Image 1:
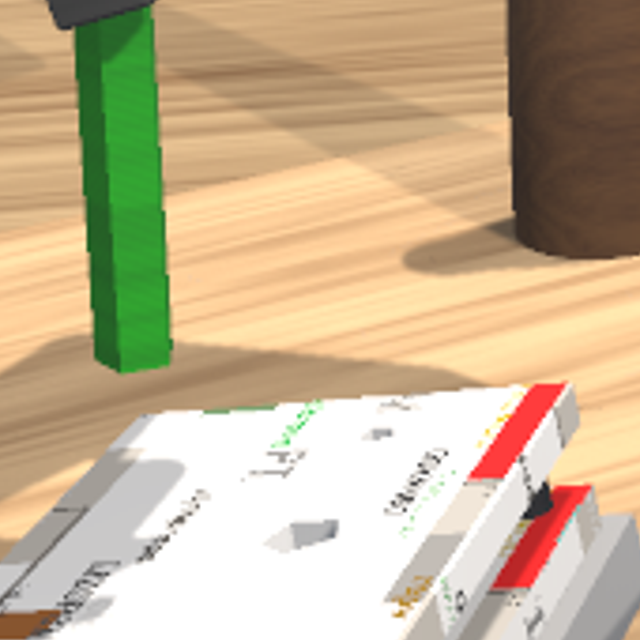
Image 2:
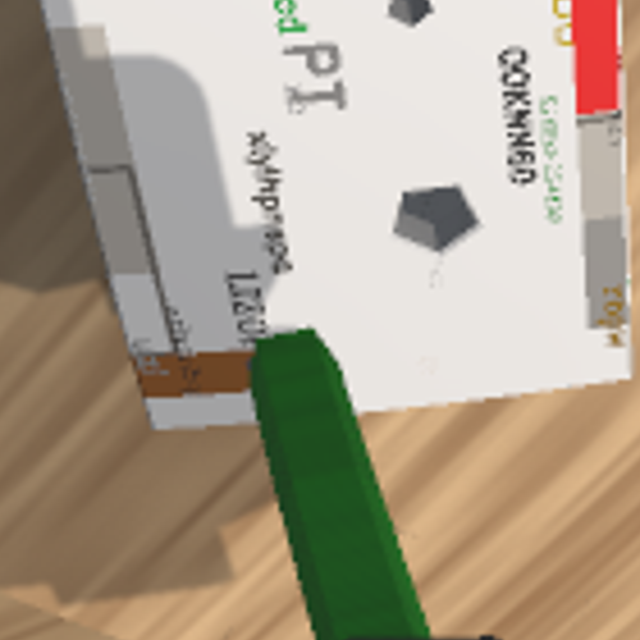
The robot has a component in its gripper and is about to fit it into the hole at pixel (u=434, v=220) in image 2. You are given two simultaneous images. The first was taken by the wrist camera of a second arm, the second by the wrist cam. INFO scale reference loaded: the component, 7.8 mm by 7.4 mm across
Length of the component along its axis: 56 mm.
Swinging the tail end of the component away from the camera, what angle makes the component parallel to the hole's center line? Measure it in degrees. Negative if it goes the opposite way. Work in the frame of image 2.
1

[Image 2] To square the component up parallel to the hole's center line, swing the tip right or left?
Right

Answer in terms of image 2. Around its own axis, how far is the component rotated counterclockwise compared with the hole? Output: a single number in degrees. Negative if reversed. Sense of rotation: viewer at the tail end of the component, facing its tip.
1
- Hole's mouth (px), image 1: (300, 532)
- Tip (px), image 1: (136, 358)
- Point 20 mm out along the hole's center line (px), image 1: (257, 339)
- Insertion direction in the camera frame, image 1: [0.19, 0.96, 0.21]
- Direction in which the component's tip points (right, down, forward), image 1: [0.02, 0.97, 0.25]
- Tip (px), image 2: (291, 361)
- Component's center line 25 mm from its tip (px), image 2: (356, 585)
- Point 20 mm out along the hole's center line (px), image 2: (454, 363)
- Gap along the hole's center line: 1.87 cm
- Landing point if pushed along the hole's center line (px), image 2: (290, 226)
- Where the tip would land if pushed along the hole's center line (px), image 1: (178, 536)

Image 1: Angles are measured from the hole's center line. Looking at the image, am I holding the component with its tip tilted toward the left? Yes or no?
Yes

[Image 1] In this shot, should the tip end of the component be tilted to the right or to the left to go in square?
It should be tilted to the right.
